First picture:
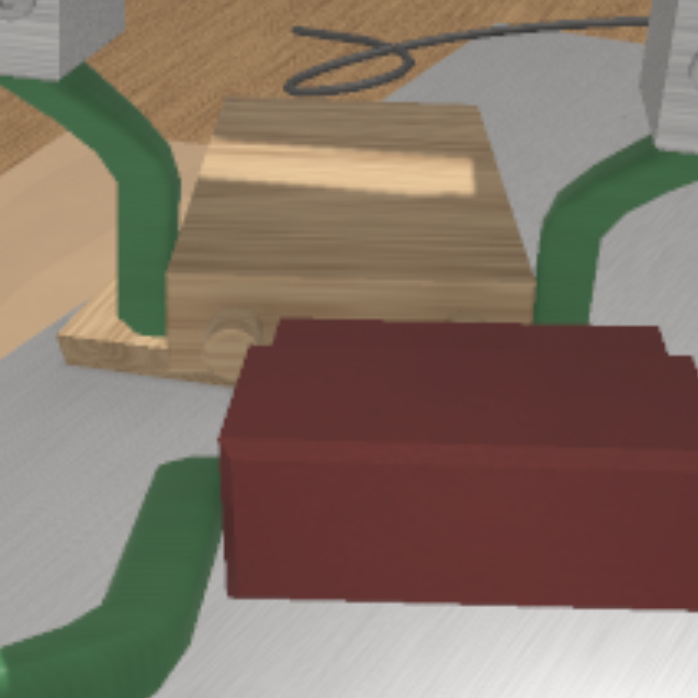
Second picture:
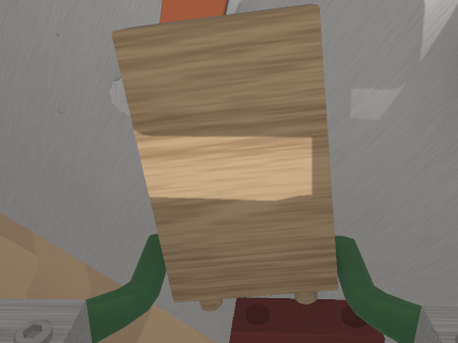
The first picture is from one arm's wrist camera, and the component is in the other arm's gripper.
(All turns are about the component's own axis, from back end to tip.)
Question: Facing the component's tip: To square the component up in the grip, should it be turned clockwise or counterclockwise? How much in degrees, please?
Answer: Clockwise, 2°
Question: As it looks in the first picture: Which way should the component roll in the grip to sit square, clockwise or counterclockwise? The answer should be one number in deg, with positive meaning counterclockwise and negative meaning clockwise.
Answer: -2
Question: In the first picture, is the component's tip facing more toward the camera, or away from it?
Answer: Toward
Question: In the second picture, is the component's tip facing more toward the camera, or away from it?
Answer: Away
